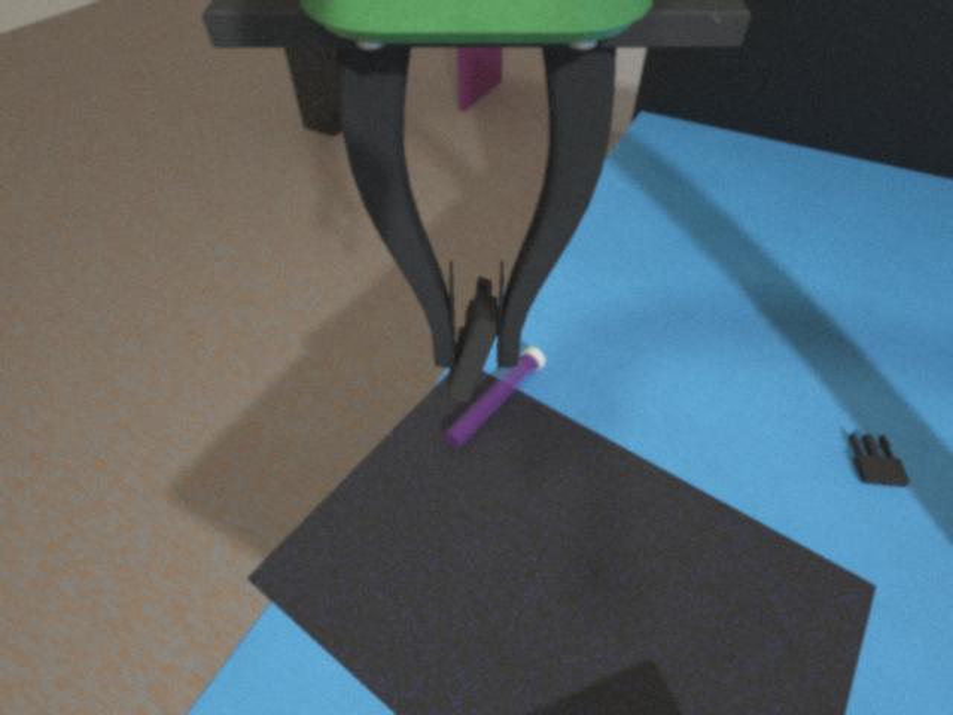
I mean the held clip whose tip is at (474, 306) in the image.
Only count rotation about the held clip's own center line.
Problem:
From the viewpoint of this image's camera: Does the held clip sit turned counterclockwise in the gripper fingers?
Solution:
No
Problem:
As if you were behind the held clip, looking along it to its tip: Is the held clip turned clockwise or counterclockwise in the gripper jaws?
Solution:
Clockwise
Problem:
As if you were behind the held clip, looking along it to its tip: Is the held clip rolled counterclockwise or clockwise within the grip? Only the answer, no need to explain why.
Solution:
Clockwise
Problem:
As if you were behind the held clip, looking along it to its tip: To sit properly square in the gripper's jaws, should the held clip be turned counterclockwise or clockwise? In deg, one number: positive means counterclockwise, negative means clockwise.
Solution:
+19
